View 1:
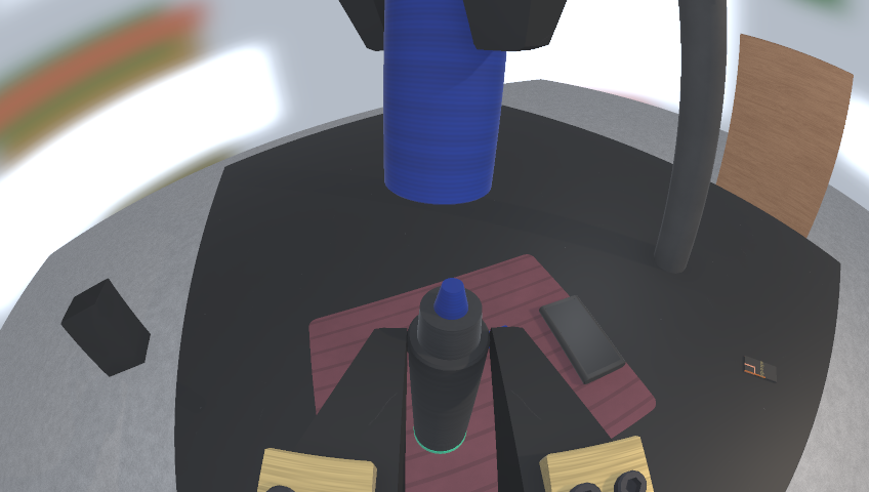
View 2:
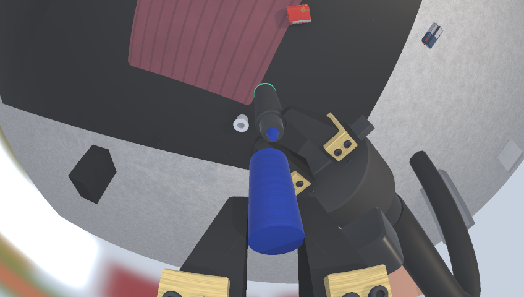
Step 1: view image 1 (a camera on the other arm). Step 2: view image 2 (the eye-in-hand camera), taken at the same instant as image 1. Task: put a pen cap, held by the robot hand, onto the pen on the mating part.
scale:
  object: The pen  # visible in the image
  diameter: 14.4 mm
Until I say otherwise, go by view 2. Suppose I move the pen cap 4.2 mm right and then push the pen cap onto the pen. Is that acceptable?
Not yet. Swing the pen cap's tail end 3° away from the camera, pivoting on its leading end. Then make that move, and guide it straight on.
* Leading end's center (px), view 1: [437, 181]
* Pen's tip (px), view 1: [452, 285]
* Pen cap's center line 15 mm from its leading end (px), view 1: [443, 89]
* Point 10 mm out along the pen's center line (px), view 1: [455, 243]
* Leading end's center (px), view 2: [268, 163]
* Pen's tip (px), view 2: [273, 138]
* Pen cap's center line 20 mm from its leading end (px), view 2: [272, 195]
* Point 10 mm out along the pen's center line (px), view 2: [275, 148]
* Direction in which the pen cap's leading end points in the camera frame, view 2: [-0.03, -0.52, 0.85]
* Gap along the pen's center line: 20.7 mm
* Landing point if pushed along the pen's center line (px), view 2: [265, 139]
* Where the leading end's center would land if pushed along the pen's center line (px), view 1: [435, 276]
